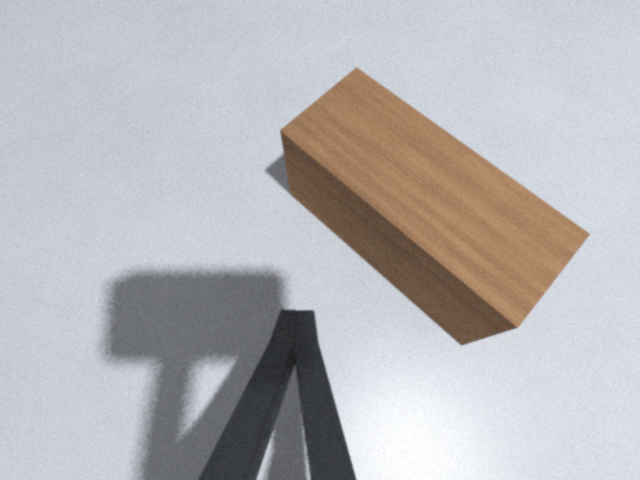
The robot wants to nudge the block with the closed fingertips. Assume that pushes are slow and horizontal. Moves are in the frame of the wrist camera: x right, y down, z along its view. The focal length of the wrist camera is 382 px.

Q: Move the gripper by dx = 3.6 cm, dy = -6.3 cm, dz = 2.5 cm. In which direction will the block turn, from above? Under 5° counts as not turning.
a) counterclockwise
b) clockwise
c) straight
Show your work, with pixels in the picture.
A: The push goes from (297, 322) to (383, 166).
In the picture, it goes mostly up.
The center of mass is at (410, 210). Projected to the push's height, it's at (413, 204).
The push's line passes left of the center of mass.
Pushing up, left of the center of mass, turns it clockwise.
Answer: b

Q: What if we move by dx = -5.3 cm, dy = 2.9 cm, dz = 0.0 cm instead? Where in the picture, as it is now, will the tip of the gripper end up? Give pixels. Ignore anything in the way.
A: (156, 400)

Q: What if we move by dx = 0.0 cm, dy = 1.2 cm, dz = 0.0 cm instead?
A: (297, 354)

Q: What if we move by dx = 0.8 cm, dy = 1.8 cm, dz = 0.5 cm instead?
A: (319, 366)

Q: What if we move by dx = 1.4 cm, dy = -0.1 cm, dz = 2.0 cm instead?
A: (333, 309)
